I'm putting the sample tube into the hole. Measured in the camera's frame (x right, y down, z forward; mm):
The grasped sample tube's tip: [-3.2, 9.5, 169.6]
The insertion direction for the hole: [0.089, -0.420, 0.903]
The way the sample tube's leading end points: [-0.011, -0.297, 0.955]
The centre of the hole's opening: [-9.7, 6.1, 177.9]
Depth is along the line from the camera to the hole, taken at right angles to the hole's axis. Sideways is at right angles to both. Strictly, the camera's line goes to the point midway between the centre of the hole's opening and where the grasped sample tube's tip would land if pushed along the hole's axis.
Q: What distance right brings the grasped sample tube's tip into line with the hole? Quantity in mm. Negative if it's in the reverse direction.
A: -6.9
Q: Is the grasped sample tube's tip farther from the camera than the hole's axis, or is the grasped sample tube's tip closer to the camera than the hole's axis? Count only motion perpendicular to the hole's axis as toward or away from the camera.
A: Closer
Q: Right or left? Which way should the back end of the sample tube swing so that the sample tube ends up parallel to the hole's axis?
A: Left
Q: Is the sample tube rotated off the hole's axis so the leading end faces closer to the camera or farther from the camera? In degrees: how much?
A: Farther, 9°
